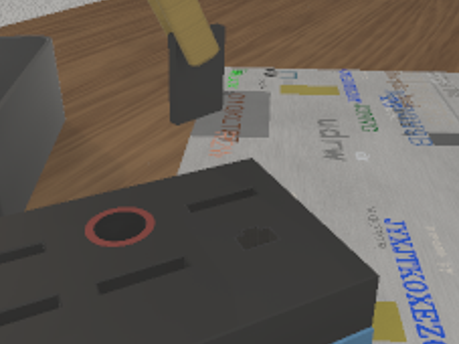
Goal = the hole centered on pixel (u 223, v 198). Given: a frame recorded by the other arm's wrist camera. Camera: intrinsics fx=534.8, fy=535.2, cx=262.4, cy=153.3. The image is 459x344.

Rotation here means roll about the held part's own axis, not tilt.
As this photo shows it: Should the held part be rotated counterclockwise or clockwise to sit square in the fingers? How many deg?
Clockwise, 19°
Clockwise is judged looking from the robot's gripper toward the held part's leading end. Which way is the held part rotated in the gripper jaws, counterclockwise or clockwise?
Counterclockwise
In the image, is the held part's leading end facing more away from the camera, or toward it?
Away
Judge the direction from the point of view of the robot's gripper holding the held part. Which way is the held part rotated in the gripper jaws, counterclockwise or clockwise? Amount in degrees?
Counterclockwise, 19°
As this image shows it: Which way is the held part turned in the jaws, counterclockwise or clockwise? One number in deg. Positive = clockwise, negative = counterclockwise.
-19
